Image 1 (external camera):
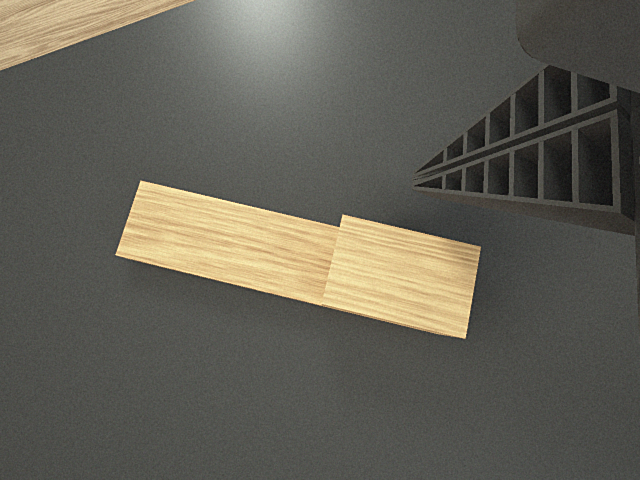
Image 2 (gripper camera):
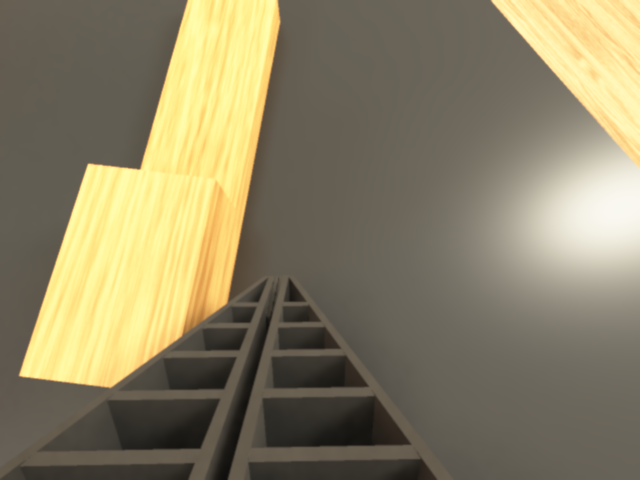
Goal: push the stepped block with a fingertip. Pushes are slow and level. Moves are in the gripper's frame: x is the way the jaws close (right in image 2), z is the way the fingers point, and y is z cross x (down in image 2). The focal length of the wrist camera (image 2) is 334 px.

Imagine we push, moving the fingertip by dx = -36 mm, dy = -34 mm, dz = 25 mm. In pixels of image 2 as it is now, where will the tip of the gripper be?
(168, 164)

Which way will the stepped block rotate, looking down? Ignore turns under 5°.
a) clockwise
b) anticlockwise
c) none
c

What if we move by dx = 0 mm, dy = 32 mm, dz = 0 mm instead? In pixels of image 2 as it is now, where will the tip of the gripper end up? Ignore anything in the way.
(284, 384)

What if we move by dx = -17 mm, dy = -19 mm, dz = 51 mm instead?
(246, 191)

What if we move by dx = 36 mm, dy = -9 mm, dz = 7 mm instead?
(401, 257)

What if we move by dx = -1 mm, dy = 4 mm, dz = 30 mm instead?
(285, 265)

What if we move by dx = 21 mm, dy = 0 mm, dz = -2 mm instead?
(354, 300)

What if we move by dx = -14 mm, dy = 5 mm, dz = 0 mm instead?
(232, 311)

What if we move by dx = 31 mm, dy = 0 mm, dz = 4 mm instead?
(384, 289)
